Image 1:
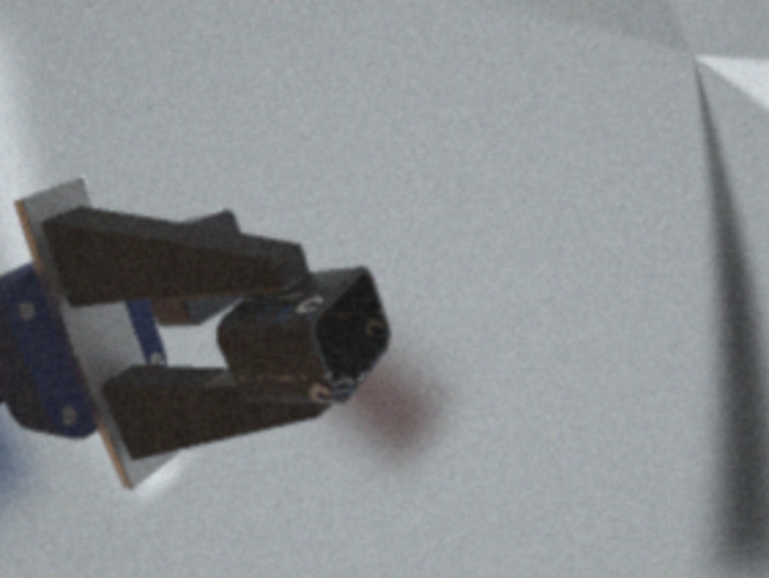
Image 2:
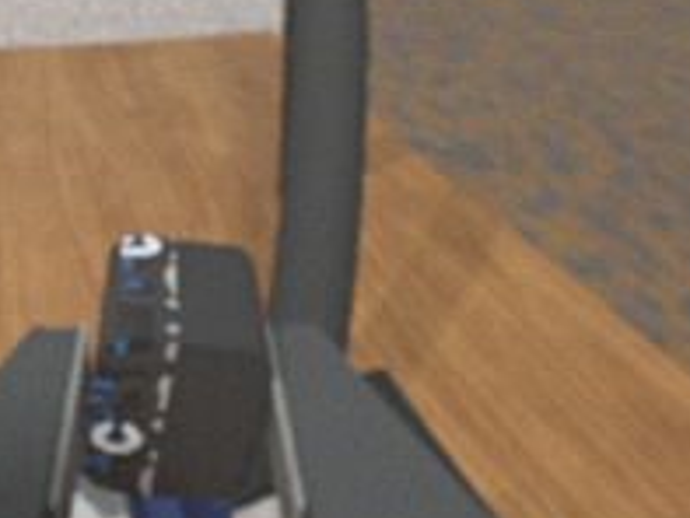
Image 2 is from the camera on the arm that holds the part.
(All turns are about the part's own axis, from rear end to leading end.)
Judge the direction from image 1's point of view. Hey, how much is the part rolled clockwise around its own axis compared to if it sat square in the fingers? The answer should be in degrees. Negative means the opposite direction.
-8
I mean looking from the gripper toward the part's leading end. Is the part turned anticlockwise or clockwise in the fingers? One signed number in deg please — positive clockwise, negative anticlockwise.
+8
